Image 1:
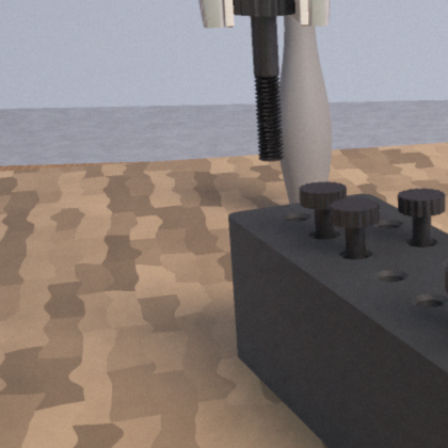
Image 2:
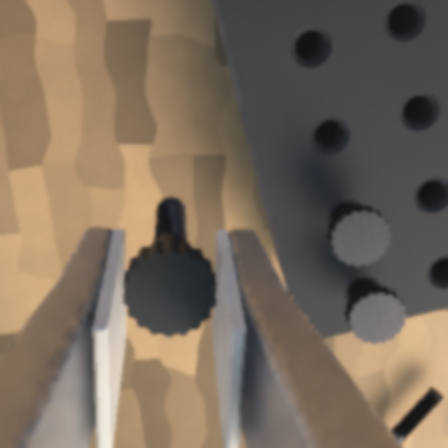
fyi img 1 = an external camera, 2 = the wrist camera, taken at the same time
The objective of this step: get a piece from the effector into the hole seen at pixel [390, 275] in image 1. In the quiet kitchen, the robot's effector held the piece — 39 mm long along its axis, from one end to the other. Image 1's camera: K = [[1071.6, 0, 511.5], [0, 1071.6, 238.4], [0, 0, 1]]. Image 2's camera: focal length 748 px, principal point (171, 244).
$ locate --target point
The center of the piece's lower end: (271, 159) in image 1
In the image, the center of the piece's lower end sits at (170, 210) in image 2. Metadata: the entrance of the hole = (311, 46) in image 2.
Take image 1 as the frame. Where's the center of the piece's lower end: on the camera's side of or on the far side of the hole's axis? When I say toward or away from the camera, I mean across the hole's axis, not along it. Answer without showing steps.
Camera's side
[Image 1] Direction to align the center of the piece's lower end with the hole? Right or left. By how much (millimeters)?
Right, 29 mm
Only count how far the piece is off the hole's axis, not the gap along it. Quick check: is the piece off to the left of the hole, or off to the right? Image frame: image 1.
It's off to the left.
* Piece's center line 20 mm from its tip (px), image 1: (266, 74)
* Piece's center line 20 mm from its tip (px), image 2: (170, 248)
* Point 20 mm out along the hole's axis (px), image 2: (327, 58)
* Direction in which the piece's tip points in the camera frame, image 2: [0.00, -0.37, 0.93]
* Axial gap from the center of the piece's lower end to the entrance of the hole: 41 mm
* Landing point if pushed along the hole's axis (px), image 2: (171, 155)
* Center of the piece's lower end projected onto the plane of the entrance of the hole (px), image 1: (280, 322)
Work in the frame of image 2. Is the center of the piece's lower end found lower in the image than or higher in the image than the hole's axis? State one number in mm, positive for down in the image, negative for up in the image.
27
